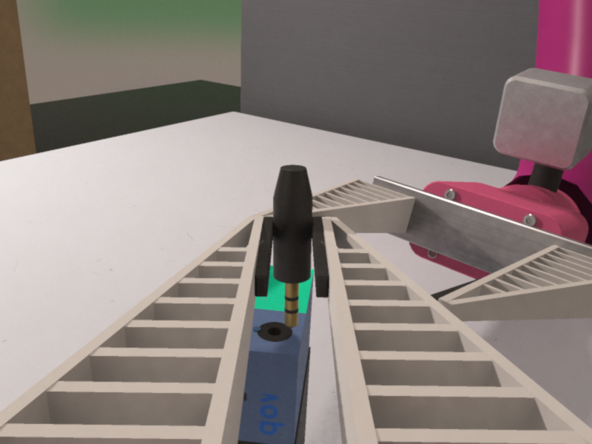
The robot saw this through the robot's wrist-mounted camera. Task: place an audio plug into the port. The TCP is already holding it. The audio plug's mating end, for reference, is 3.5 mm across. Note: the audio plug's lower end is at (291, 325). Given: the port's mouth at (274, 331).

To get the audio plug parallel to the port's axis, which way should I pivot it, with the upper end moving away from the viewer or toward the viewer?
Toward
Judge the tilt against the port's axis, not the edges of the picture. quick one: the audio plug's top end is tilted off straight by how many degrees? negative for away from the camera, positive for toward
-3°
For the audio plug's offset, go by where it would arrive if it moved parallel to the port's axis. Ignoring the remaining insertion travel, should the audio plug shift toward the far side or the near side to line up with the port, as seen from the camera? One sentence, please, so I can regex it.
It should shift toward the far side.
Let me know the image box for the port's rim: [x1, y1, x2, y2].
[267, 327, 282, 335]
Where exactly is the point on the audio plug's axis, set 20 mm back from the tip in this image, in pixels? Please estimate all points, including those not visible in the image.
(292, 253)
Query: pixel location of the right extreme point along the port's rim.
(282, 331)
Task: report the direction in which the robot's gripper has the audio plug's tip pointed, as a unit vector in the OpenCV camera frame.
[-0.01, 0.94, 0.33]
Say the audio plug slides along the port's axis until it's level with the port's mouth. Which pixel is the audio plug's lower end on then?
(290, 334)
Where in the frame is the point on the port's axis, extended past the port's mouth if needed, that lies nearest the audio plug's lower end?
(275, 322)
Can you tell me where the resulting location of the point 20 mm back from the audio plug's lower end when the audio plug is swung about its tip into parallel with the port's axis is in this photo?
(294, 254)
